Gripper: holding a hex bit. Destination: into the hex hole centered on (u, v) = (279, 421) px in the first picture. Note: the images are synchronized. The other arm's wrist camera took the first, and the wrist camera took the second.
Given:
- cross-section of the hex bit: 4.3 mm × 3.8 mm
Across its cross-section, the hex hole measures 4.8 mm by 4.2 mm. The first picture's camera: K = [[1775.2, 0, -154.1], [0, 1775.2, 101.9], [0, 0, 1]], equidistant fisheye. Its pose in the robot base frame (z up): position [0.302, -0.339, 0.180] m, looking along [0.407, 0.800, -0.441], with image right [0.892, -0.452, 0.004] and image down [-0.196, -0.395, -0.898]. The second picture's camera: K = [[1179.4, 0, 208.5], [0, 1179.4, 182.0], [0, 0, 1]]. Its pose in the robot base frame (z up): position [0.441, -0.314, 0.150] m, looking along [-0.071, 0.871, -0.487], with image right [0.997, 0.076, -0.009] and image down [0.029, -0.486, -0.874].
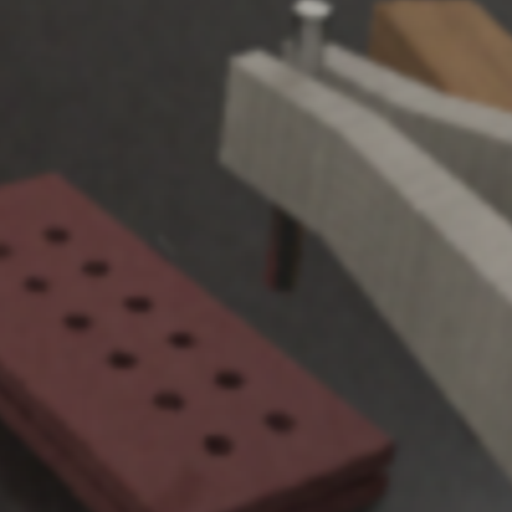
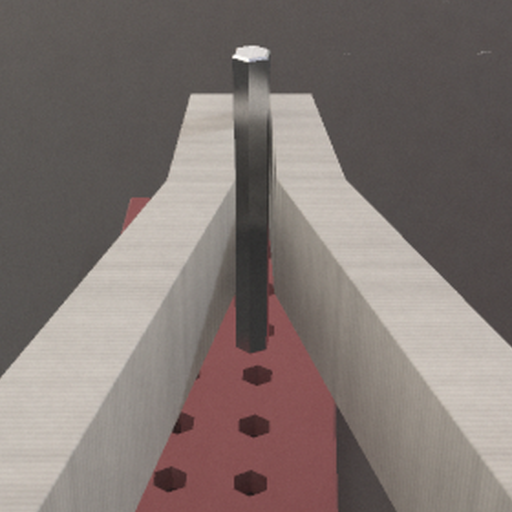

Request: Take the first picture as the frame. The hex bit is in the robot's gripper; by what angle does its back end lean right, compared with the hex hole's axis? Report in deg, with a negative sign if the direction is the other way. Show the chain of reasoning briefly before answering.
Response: Lower end at (280, 286)
30 mm back along its center line: (305, 72)
If it were straight, that would be at (309, 72)
The difference has a component of 3.7 px left
At about 8.28 px/mm, that's 3.7 / 8.28 = 0.4 mm
Its back end leans asin(0.4 / 30) = 1° that way, so its lower end points right
So: -1
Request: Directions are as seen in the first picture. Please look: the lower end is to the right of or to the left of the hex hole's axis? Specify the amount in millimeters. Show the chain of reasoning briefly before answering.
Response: Lower end at (280, 286), hex hole at (279, 421)
Gap along the axis ≈ 19.0 mm
Pushed straight in, it lands at (261, 407)
Its miss has a component of 20.2 px left
Scale that way ≈ 7.49 px/mm
Offset = 20.2 / 7.49 = 2.7 mm
So: 2.7 mm left
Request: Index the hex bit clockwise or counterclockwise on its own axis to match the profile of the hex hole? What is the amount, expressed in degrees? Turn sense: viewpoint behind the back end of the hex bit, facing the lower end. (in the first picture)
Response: 6° counterclockwise
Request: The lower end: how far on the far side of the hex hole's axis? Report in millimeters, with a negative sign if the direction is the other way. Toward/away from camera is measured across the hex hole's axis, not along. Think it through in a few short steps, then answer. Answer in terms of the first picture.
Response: The first picture: lower end at (280, 286), hex hole at (279, 421)
The second picture: lower end at (252, 344), hex hole at (250, 483)
Let g be the gap along the axis, d the offset away from the first picture's camera, and s the offset to the right in the first picture
s ≈ -2.7 mm
In the first picture it looks 17.1 mm out along the axis: 0.82 g + 0.58 d = 17.1
In the second picture it looks 0.1 mm across the axis (right is positive): 0.72 d + 0.7 s = 0.1
Solving: g = 18.9 mm, d = 2.8 mm
So: 2.8
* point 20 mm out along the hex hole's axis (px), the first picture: (300, 293)
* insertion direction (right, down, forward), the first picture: [0.00, 0.90, 0.44]
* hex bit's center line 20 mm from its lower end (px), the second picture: (251, 202)
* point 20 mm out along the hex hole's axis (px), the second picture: (251, 357)
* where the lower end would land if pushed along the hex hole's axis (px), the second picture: (251, 462)
